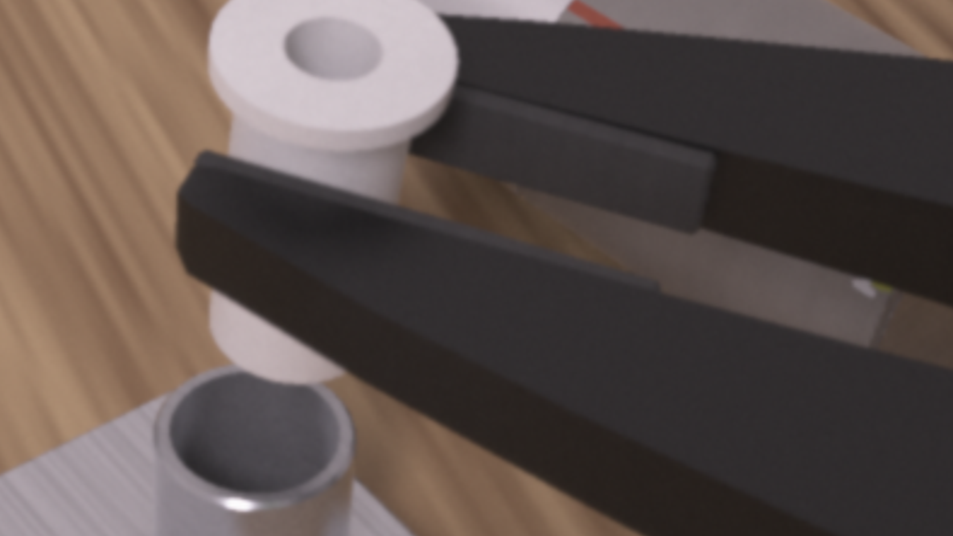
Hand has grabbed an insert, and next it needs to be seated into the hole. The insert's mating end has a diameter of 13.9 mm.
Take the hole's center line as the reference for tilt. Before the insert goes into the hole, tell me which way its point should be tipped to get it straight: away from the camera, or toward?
Toward

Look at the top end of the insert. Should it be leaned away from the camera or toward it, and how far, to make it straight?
Away from the camera, 2 degrees

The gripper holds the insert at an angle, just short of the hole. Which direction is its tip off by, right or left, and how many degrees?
Left, 4 degrees

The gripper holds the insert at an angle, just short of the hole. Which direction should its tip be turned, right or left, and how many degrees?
Right, 4 degrees

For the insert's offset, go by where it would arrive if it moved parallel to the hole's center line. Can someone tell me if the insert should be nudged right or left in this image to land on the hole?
It should be nudged left.

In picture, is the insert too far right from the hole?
Yes
